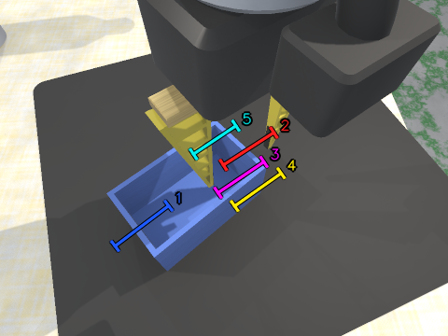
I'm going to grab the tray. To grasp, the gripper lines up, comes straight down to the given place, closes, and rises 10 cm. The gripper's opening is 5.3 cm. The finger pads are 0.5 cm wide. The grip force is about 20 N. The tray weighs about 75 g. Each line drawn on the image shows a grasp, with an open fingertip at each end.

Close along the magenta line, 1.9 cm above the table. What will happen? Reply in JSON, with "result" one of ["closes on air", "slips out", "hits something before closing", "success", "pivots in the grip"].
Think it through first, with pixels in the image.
Open fingertips: (218, 192) and (263, 161)
Way in: clear.
The fingers overlap it by 3.1 cm from their tips.
Width at the pads: 0.3 cm
Once gripped, the pads press on it head-on.
Weight: about 75 g
Center of mass: (192, 195), 5.4 cm horizontally from the middle of where it's gripped
The pads can hold that.
Answer: {"result": "success"}
